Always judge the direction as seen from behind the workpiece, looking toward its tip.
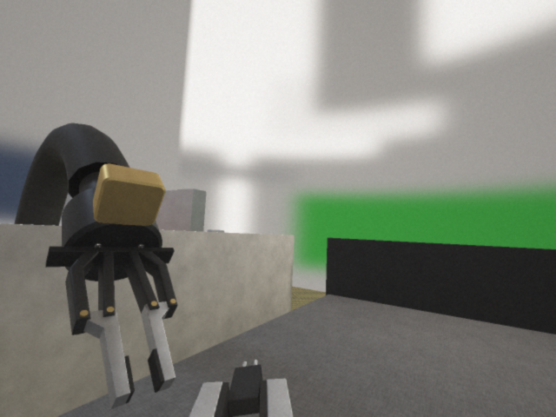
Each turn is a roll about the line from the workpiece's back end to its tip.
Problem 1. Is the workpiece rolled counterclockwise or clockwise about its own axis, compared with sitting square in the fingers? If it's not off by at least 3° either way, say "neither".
counterclockwise
